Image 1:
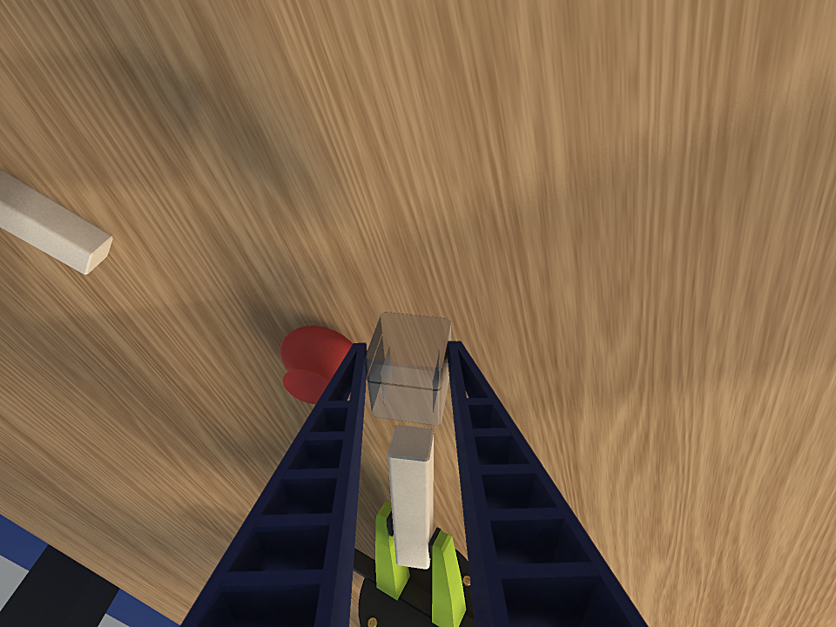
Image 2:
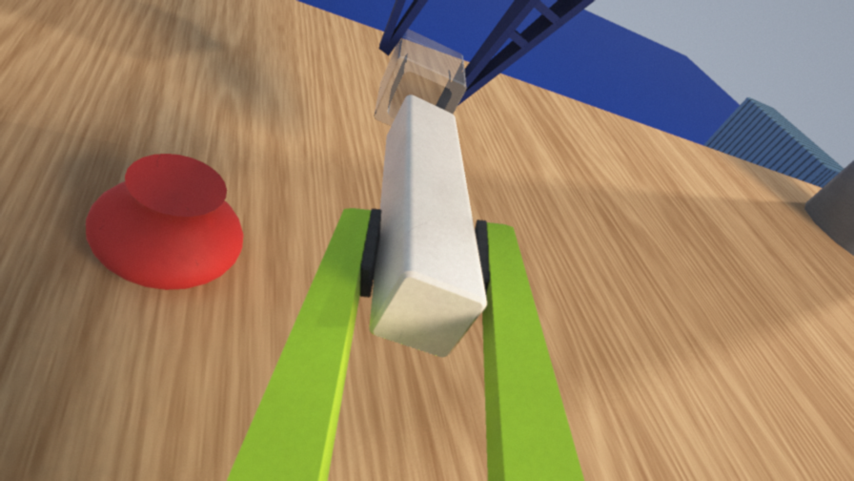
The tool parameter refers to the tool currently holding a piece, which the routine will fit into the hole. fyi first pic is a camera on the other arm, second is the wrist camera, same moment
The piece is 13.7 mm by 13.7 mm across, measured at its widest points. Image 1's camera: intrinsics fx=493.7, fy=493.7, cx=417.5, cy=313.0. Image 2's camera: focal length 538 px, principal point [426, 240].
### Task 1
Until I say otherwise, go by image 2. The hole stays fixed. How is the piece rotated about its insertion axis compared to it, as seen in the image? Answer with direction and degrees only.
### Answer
clockwise 2 degrees
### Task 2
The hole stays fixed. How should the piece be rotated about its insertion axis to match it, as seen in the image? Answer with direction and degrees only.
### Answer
counterclockwise 2 degrees
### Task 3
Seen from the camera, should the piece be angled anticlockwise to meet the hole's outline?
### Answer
Yes
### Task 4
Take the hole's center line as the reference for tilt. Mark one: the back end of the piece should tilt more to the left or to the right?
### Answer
left
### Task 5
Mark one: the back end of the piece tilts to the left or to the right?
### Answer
right
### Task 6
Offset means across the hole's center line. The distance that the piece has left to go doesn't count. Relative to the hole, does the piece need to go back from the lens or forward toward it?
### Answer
Back from the lens, 2.9 mm.
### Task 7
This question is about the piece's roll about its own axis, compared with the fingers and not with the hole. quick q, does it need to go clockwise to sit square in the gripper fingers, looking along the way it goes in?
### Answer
no
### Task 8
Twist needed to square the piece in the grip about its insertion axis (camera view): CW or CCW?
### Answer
CCW
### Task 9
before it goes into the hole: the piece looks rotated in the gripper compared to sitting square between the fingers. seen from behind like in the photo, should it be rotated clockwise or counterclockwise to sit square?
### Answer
counterclockwise
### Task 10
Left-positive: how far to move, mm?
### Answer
0.7 mm
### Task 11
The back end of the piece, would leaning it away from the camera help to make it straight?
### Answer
Yes
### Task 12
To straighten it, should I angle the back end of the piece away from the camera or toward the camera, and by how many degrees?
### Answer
Away from the camera, 4 degrees
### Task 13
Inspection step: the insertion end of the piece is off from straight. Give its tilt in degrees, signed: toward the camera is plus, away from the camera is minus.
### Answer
-4°
